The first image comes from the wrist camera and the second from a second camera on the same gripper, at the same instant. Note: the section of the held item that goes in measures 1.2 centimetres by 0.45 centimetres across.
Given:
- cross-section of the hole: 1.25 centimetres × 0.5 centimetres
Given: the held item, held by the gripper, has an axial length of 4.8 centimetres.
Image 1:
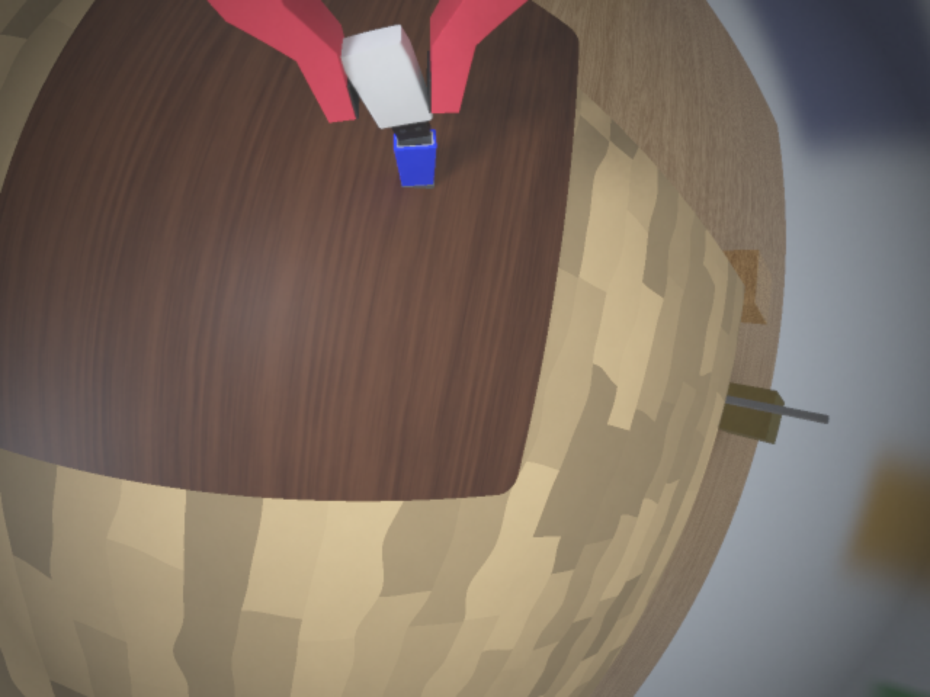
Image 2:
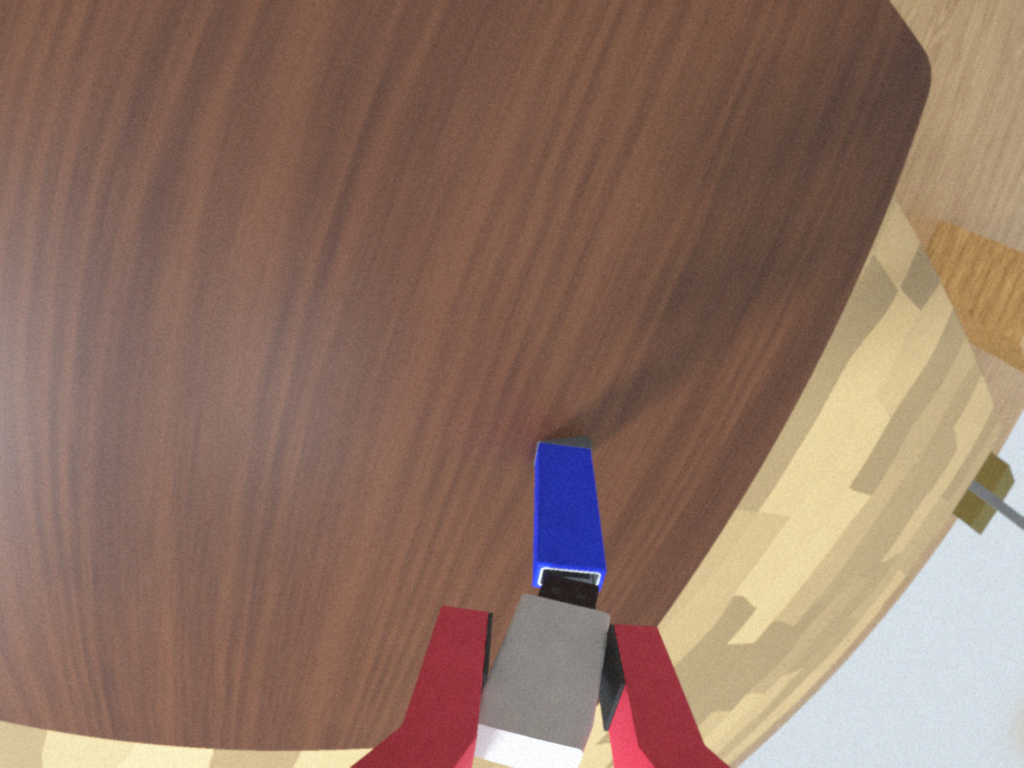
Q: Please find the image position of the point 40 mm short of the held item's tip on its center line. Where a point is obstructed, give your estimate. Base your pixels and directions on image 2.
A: (534, 718)
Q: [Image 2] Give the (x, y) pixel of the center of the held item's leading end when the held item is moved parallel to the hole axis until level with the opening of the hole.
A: (570, 576)
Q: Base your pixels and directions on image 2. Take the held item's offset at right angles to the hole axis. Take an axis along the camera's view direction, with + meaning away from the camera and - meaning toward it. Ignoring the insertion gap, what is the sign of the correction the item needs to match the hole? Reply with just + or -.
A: +
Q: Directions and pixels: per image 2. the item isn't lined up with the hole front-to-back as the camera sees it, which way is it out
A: forward, toward the camera
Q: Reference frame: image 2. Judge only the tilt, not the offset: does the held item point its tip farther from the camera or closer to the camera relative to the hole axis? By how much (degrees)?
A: farther, 13 degrees
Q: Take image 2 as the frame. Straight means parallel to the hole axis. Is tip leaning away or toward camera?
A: away
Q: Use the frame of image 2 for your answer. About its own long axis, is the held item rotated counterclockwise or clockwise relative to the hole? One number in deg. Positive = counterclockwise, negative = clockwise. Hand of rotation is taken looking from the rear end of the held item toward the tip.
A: 0
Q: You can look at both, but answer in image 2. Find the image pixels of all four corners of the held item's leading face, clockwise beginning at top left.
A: (545, 572), (600, 584), (595, 601), (541, 588)
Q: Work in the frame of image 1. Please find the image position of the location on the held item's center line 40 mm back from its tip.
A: (378, 59)
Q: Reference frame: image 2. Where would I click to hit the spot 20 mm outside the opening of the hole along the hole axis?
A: (572, 649)
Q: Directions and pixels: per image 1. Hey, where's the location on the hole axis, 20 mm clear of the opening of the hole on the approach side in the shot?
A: (413, 115)
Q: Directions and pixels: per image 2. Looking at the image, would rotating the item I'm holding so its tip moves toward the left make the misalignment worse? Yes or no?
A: No
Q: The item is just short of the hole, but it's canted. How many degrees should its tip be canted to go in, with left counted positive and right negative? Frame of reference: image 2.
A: +9°
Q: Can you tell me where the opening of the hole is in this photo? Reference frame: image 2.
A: (569, 579)
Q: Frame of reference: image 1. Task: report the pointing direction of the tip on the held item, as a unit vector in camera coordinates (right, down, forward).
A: [0.15, 0.04, 0.99]
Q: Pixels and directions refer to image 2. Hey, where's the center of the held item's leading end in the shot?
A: (570, 587)
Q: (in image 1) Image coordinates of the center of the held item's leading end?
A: (414, 133)
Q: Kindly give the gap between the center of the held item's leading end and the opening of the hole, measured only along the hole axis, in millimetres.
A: 3 mm
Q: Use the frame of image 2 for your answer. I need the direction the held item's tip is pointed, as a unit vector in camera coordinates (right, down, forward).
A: [0.23, -0.22, 0.95]
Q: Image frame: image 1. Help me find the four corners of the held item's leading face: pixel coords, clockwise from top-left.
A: (398, 131), (431, 125), (431, 136), (398, 141)
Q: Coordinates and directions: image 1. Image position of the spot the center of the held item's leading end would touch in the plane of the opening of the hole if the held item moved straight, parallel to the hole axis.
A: (414, 136)
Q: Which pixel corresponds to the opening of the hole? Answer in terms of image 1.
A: (414, 139)
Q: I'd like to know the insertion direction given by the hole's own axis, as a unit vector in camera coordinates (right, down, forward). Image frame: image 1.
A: [-0.07, -0.14, 0.99]
